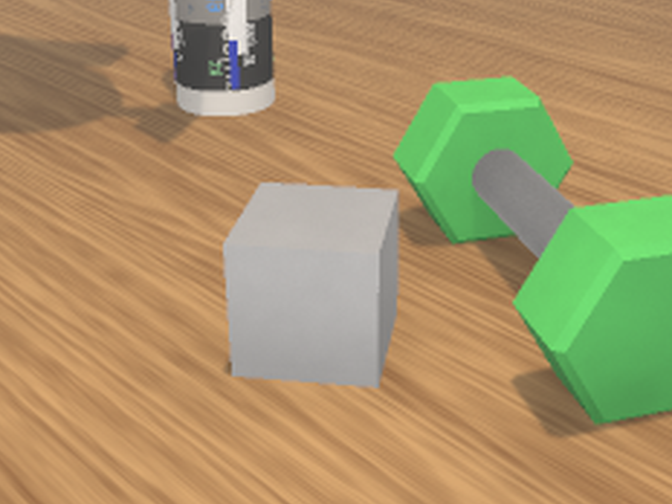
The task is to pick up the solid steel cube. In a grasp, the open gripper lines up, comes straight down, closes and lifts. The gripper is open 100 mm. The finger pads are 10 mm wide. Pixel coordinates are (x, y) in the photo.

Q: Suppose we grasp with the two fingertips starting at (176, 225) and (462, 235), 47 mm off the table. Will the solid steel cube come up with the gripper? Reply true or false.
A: true
